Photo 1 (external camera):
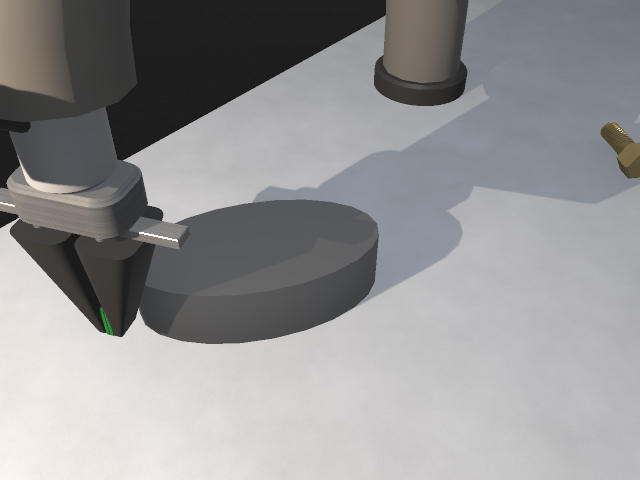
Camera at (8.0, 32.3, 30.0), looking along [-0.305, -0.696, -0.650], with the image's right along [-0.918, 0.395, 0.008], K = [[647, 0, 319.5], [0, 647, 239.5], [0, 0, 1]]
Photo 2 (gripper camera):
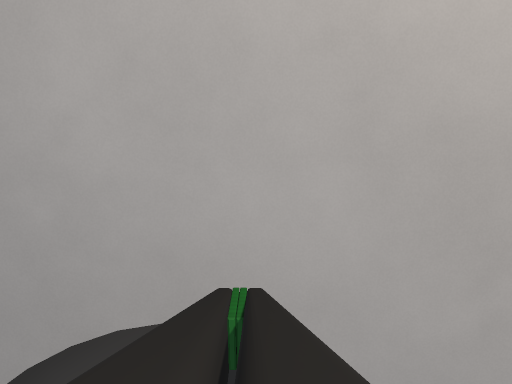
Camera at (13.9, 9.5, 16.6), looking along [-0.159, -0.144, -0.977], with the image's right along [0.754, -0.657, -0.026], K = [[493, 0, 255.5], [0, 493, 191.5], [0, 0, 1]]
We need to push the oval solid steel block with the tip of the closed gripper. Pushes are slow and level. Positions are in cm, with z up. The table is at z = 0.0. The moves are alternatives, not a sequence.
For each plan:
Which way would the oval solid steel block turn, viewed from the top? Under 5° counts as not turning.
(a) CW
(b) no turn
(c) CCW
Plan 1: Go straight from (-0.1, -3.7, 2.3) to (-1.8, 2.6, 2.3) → a
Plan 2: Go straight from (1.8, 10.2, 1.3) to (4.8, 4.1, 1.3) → a
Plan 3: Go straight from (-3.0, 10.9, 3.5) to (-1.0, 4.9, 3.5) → b
